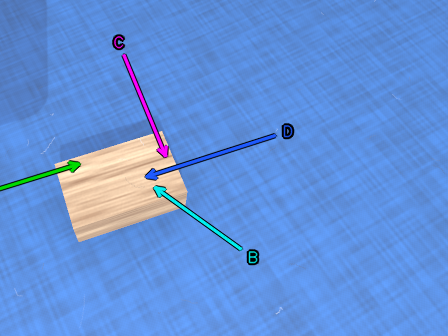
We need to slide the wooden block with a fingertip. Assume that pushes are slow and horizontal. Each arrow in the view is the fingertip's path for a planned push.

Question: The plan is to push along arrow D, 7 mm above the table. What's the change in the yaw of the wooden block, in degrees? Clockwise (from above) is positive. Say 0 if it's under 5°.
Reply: 0
